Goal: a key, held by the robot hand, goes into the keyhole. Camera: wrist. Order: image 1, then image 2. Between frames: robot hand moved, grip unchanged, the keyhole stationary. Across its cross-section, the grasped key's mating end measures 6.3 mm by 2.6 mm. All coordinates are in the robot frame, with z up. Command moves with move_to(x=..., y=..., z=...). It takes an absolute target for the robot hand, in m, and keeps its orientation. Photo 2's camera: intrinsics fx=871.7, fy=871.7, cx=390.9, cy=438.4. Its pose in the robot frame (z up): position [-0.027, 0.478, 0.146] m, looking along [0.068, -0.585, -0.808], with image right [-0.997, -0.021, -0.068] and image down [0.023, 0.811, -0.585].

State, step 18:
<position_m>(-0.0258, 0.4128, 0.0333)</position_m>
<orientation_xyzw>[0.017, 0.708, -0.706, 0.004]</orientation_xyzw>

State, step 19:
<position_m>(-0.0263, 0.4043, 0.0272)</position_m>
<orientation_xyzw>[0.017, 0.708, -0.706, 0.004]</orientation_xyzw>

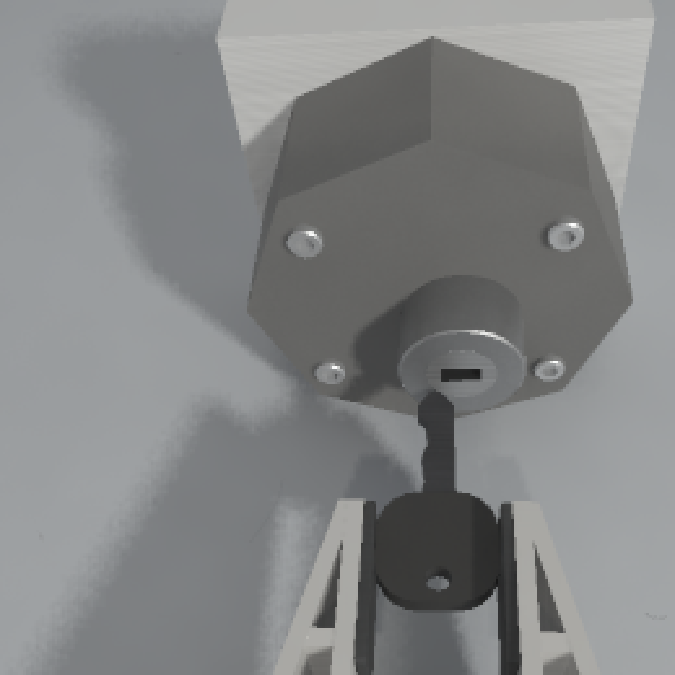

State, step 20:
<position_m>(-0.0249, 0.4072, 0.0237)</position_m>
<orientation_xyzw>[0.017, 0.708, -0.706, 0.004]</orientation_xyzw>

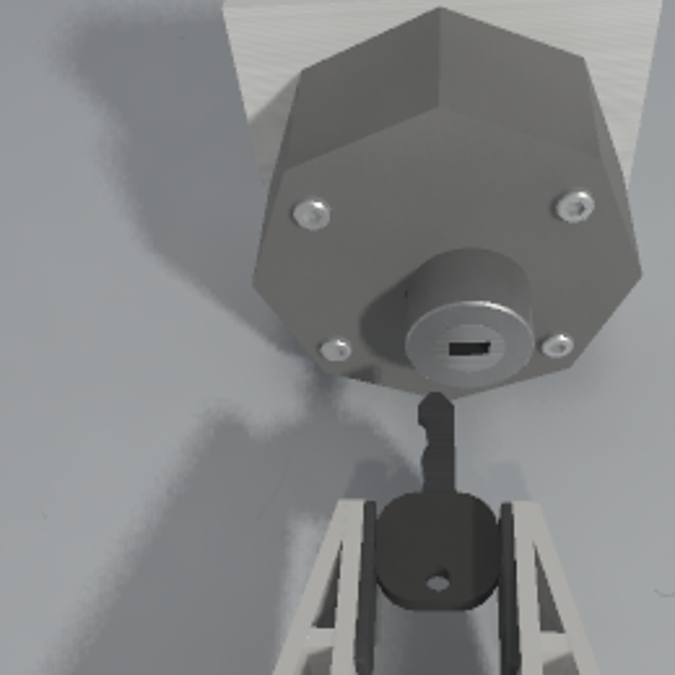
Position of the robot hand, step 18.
(-0.0258, 0.4128, 0.0333)
